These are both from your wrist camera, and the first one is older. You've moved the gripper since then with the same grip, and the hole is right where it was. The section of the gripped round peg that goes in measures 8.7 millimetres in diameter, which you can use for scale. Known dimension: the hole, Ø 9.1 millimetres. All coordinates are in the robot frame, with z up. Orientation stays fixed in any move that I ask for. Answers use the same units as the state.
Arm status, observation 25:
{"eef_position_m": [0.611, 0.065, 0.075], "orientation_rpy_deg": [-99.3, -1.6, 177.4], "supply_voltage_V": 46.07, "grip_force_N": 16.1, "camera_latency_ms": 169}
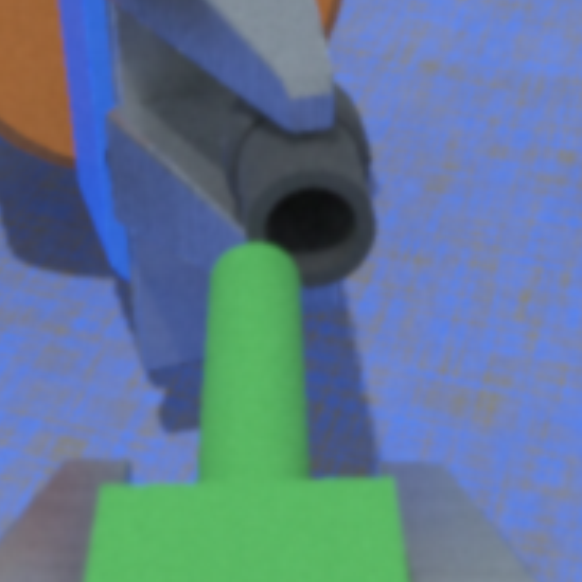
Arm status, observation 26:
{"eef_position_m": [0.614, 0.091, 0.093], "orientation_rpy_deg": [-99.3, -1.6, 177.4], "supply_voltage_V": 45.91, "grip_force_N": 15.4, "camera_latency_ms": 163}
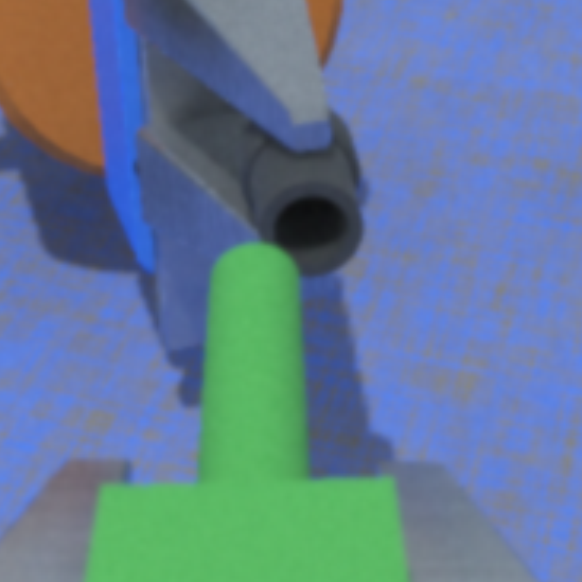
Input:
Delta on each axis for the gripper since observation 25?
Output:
[0.003, 0.026, 0.018]
